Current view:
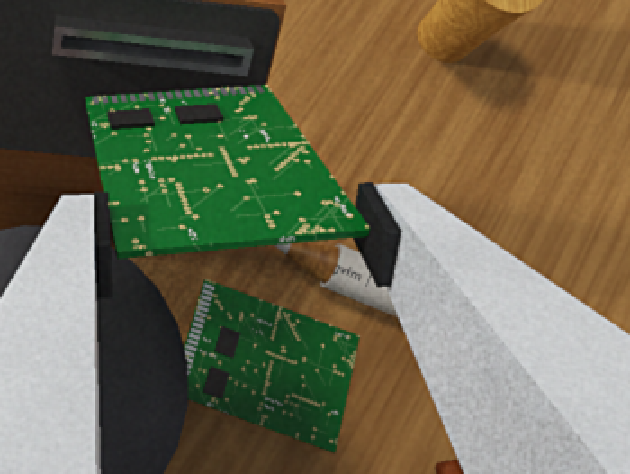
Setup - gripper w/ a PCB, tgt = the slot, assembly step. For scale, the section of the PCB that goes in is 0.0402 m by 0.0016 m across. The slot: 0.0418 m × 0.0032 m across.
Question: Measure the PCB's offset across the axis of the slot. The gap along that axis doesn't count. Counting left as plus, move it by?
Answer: 3.4 mm

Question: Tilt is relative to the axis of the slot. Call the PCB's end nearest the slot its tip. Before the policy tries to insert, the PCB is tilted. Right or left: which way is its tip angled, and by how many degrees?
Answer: Left, 5 degrees

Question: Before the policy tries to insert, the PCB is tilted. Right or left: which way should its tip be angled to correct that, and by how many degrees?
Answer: Right, 5 degrees

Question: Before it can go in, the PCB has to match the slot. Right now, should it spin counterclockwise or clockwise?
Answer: clockwise

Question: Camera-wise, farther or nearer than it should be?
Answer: Farther

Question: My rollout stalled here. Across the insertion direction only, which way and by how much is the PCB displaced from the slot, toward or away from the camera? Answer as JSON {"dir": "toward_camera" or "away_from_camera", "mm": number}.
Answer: {"dir": "away_from_camera", "mm": 6.0}

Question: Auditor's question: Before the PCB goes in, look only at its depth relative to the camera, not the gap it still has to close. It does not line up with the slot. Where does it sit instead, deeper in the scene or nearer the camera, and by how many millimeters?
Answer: Deeper in the scene, 6.0 mm
